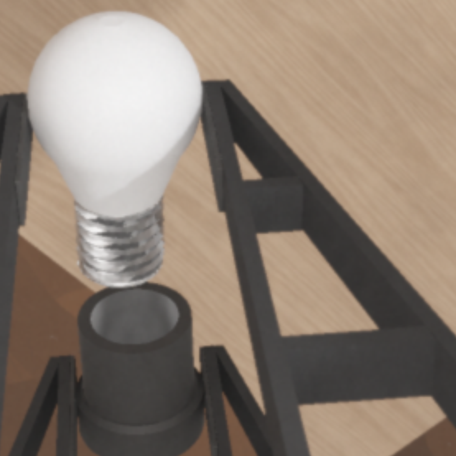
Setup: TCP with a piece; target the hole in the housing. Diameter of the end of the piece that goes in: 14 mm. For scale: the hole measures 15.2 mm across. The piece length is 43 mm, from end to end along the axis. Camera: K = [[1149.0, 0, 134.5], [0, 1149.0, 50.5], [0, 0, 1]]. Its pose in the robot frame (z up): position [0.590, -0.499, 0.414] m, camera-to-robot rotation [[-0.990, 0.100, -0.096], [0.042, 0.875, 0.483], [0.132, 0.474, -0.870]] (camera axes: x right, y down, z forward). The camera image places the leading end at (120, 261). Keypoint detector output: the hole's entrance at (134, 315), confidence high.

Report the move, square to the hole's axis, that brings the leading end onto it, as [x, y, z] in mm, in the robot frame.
[-2.4, 0.7, -9.5]
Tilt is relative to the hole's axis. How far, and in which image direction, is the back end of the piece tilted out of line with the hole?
1.6° to the right
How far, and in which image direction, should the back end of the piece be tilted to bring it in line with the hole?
1.6° to the left
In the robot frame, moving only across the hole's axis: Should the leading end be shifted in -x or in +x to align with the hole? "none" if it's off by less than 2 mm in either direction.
-x
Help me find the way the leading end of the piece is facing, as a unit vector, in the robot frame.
[0.02, 1.00, 0.02]
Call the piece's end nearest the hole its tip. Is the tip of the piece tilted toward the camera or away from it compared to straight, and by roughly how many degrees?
Away from the camera, 3.1°
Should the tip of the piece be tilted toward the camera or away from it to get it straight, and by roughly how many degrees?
Toward the camera, 3.1°
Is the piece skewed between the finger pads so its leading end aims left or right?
left
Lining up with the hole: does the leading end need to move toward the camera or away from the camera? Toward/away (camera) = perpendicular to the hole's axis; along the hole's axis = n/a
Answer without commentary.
away
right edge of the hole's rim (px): (178, 312)
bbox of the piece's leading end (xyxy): [78, 236, 163, 289]
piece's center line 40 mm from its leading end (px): (112, 36)
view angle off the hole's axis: 52.4 deg
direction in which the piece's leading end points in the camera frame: [0.02, 0.89, 0.46]
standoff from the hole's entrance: 18 mm
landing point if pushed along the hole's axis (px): (127, 353)
